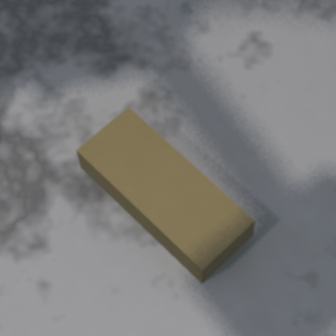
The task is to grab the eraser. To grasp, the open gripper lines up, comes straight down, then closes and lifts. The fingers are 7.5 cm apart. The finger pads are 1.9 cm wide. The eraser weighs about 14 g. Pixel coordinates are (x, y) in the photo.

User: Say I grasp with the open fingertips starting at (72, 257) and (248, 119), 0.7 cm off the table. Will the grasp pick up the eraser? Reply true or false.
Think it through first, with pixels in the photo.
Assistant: Way in: clear.
The fingers overlap it by 0.6 cm from their tips.
Width at the pads: 2.3 cm
Once gripped, the pads press on it head-on.
Weight: about 14 g
Center of mass: (164, 193), 0.2 cm horizontally from the middle of where it's gripped
The pads can hold that.
Answer: true
